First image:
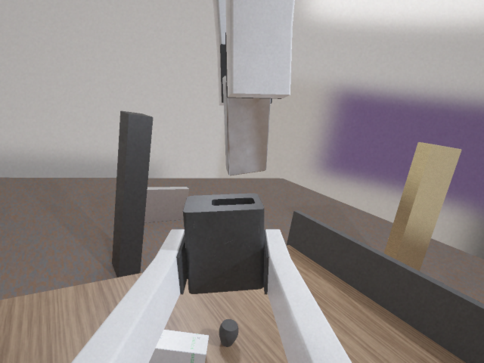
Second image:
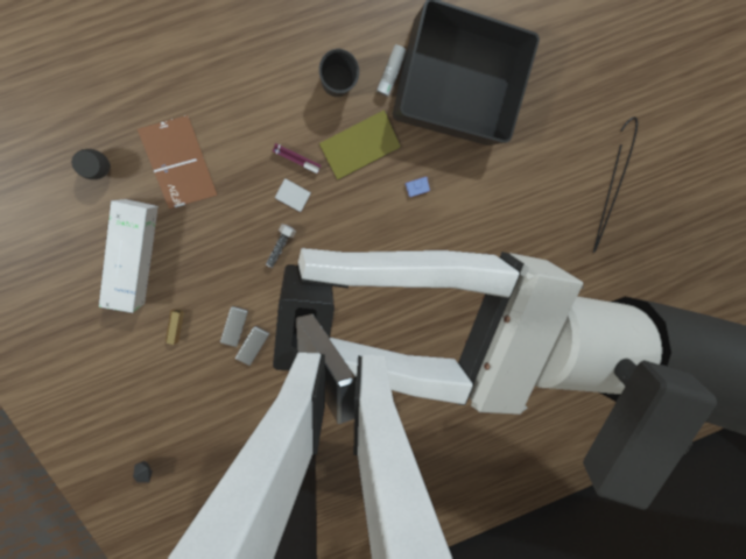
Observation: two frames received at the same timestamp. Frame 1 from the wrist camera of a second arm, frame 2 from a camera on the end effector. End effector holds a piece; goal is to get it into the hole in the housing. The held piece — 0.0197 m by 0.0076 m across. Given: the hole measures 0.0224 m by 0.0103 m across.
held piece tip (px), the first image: (246, 170)
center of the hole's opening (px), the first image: (233, 201)
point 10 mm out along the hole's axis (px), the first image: (232, 183)
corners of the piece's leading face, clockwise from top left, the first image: (227, 169), (261, 165), (264, 171), (230, 175)
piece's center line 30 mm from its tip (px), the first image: (246, 114)
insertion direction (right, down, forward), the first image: [0.01, 0.97, 0.26]
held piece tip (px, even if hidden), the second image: (305, 333)
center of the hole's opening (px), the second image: (304, 328)
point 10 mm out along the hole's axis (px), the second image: (303, 339)
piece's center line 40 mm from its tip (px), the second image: (340, 391)
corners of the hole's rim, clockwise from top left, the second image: (295, 307), (317, 309), (312, 349), (291, 347)
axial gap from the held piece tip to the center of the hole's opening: 16.6 mm
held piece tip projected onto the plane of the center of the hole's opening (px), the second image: (305, 316)
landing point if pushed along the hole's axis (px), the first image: (246, 200)
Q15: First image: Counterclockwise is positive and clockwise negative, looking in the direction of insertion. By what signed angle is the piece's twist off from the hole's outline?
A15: +8.6°
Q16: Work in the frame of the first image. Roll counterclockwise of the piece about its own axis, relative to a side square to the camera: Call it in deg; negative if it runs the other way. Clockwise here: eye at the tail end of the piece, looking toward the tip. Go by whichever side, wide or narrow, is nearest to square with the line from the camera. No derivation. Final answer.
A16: 15.6
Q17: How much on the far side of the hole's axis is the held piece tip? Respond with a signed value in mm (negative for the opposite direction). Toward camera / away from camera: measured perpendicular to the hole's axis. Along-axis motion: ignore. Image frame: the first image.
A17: 0.6
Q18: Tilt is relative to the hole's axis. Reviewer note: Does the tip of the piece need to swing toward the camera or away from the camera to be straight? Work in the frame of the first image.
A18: The tip needs to swing 20.4° toward the camera.
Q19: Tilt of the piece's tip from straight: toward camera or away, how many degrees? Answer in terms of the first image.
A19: Away, 20.4°
